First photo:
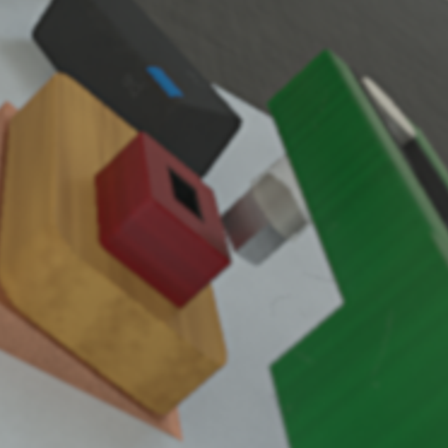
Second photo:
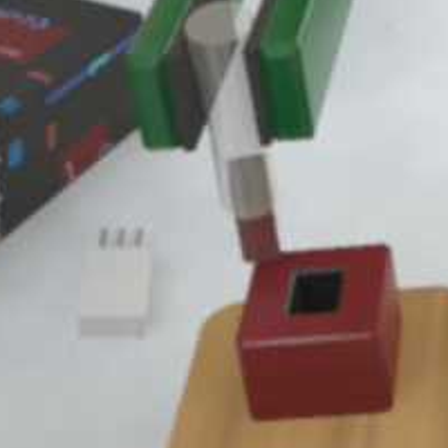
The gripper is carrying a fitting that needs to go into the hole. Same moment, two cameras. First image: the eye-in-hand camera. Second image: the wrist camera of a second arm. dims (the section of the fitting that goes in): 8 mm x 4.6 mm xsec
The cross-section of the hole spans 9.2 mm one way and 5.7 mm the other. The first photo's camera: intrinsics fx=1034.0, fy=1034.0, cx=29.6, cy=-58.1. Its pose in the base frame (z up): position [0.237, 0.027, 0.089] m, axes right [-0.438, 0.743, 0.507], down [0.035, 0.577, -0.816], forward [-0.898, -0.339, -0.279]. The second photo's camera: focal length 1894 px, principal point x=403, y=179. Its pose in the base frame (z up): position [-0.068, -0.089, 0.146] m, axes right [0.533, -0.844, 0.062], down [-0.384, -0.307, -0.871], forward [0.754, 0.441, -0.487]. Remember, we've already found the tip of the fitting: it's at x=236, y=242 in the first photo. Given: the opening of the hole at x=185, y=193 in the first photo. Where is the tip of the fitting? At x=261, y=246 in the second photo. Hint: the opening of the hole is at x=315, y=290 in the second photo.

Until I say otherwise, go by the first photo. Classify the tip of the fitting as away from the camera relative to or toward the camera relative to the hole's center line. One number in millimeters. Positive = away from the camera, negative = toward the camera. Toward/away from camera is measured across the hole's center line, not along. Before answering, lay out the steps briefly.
The first photo: tip at x=236, y=242, hole at x=185, y=193
The second photo: tip at x=261, y=246, hole at x=315, y=290
Let g be the gap along the axis, d the offset away from the first photo's camera, and s the offset downward in the first photo
s ≈ 10.0 mm
In the first photo it looks 0.7 mm out along the axis: 0.95 g + 0.31 d - 0.01 s = 0.7
In the second photo it looks 6.4 mm out along the axis: 0.86 g - 0.4 d + 0.33 s = 6.4
Solving: g = 2.0 mm, d = -3.5 mm
Final answer: -3.5

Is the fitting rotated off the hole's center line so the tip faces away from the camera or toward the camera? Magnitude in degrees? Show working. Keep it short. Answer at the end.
If it were straight, the fitting would be seen about 72° from end-on
It's seen about 72° from end-on
Its tail end leans 72 - 72 = 0°
Final answer: 0°

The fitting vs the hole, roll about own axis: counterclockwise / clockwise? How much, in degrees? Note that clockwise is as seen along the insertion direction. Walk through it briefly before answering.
Across its tip, its midline runs from x=227, y=236 to x=246, y=249
Matched to the hole, that would run from x=226, y=234 to x=246, y=250
So it's rolled about 10° counterclockwise
Final answer: Counterclockwise, 10°

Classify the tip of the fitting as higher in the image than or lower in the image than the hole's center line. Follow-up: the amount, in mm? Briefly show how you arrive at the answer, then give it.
Tip at x=236, y=242, hole at x=185, y=193
Gap along the axis ≈ 2.0 mm
Pushed straight in, it lands at x=226, y=251
Its miss has a component of 70.8 px down in the image
Scale that way ≈ 7.08 px/mm
Offset = 70.8 / 7.08 = 10.0 mm
Final answer: Lower, 10.0 mm

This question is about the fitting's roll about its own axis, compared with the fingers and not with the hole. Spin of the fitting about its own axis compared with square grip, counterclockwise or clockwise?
Counterclockwise
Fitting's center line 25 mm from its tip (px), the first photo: x=364, y=127
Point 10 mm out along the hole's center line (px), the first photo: x=232, y=149
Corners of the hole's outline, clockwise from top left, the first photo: x=168, y=166, x=195, y=188, x=203, y=221, x=175, y=198
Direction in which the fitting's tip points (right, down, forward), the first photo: [-0.66, 0.71, 0.25]
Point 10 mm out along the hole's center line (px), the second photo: x=302, y=217
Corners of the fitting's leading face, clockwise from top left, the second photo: x=243, y=234, x=276, y=228, x=279, y=258, x=246, y=263
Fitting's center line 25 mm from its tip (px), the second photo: x=225, y=58
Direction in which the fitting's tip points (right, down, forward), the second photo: [0.13, 0.87, 0.47]
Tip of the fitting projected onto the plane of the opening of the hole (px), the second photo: x=264, y=260
